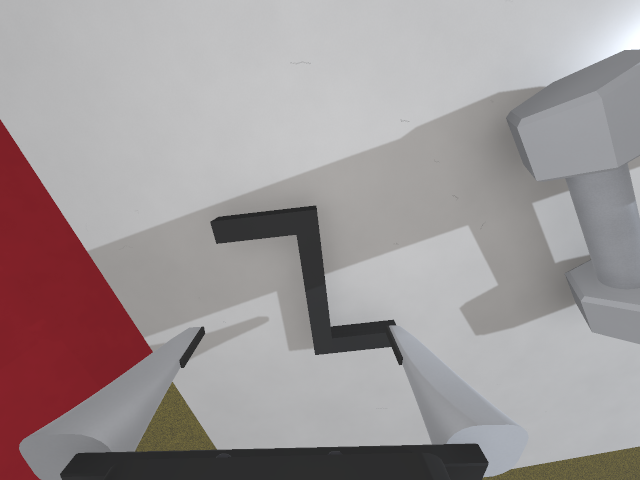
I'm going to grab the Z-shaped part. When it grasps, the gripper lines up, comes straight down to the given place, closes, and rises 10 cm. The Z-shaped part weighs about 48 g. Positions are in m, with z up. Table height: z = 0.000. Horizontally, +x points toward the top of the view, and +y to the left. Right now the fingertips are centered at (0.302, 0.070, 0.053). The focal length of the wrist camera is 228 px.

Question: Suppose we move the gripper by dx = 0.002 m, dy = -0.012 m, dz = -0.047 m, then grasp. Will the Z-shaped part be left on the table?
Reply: No.

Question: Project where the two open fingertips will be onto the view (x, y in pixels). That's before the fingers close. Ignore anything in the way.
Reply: (246, 285) and (383, 285)

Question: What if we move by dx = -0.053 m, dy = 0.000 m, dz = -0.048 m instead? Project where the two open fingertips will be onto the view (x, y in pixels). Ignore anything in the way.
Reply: (239, 339) and (363, 338)

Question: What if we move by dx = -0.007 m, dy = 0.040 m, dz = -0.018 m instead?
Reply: (159, 319) and (319, 318)
